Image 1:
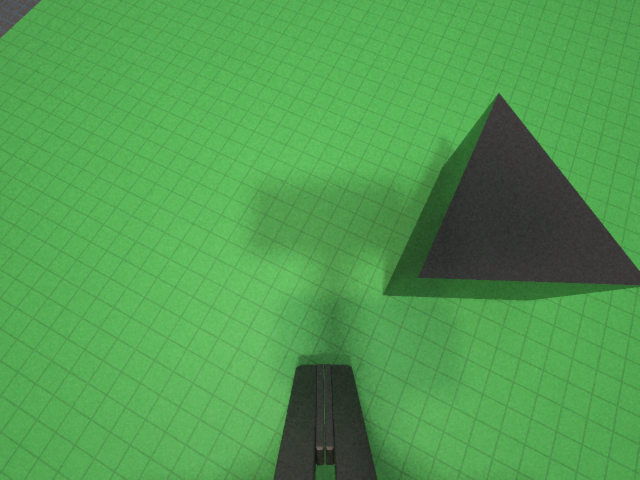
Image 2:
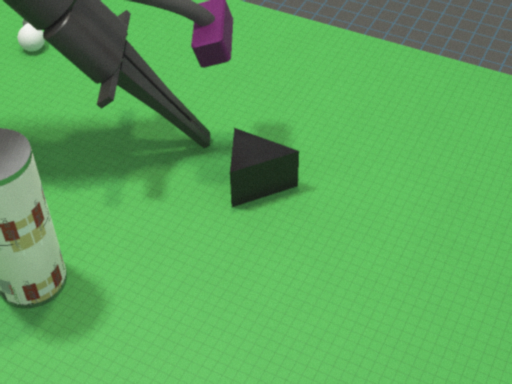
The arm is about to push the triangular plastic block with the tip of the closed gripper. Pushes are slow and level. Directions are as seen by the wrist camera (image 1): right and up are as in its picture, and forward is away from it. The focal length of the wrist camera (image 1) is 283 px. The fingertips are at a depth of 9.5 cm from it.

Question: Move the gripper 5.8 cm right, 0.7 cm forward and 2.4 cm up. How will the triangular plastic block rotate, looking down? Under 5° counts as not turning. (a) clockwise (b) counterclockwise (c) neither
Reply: b
